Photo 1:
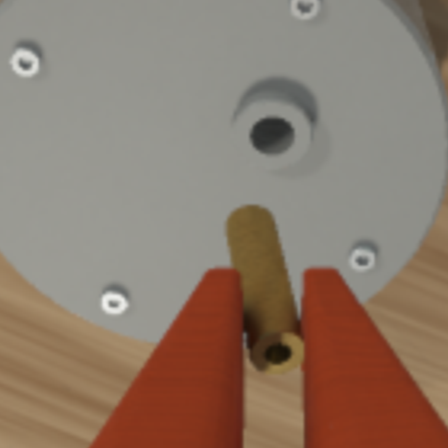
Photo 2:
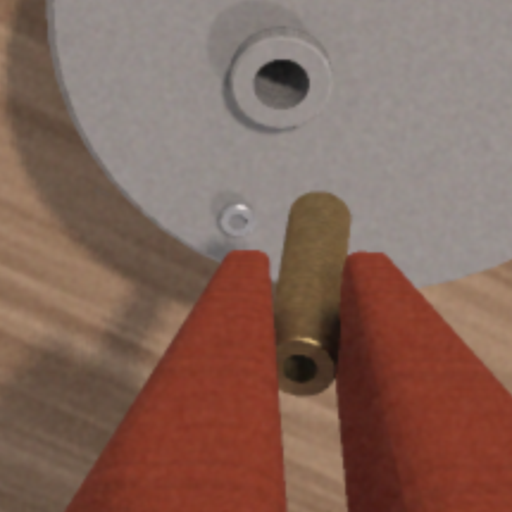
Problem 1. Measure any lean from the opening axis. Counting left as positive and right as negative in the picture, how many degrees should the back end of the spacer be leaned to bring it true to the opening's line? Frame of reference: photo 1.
8°

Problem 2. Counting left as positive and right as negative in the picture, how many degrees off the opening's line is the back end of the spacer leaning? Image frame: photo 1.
-8°

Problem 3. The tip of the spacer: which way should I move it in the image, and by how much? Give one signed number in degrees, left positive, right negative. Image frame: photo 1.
-8°

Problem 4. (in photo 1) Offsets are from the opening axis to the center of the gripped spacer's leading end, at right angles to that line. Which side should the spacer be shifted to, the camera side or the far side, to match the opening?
The far side, 2.1 mm.

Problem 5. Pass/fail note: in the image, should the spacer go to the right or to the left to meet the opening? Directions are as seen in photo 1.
To the right

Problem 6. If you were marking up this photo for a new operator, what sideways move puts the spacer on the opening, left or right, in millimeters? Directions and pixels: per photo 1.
Right, 3.0 mm
